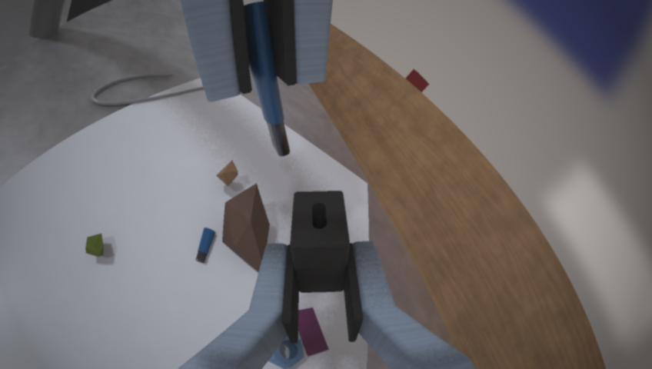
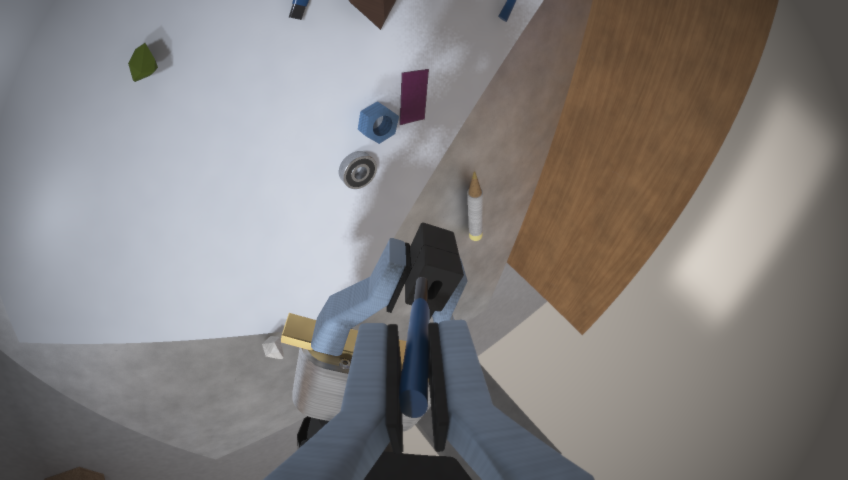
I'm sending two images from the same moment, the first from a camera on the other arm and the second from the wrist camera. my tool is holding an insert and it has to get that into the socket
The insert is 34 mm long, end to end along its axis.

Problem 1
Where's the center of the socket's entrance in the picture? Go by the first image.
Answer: x=319, y=215
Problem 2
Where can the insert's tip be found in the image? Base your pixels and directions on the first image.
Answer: x=281, y=148
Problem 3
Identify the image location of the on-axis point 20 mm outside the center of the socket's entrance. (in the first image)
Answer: x=317, y=142
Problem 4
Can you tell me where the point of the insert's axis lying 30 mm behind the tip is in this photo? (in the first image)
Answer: x=253, y=23
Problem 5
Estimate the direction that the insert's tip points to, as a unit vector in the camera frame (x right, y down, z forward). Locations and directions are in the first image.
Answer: [0.11, 0.76, 0.64]
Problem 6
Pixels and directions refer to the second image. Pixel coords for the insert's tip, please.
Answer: x=422, y=288
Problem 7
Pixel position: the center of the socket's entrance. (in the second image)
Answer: x=433, y=290
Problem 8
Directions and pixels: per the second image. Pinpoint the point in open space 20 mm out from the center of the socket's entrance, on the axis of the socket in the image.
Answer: x=439, y=340
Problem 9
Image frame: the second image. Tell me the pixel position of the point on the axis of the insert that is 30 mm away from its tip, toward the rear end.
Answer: x=414, y=388
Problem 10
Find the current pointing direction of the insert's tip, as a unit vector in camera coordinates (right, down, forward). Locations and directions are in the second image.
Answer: [0.05, -0.54, 0.84]
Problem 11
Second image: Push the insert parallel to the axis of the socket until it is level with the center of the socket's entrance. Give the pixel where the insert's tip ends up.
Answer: x=420, y=258
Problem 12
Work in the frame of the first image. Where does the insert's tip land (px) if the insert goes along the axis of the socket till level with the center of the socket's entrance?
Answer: x=286, y=187
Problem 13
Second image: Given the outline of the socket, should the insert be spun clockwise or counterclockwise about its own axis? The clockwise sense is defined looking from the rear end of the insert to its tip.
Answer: Clockwise
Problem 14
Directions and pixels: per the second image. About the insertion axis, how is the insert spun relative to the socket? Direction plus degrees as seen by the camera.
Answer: CCW 22.0°
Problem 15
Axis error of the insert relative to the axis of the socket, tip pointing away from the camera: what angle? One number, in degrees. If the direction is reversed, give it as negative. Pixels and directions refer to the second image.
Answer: 2.7
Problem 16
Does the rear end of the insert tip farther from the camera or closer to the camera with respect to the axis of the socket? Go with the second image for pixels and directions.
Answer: Closer
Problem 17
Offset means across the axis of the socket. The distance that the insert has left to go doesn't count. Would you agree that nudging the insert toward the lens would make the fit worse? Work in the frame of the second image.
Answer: Yes
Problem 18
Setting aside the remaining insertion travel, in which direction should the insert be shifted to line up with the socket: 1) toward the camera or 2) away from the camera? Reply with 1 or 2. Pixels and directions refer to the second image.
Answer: 2
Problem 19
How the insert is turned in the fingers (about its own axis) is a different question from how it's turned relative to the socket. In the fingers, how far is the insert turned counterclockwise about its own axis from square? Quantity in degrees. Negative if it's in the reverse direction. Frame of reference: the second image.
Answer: -0.1
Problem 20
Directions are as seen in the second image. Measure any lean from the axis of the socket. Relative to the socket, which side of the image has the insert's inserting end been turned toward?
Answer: Right
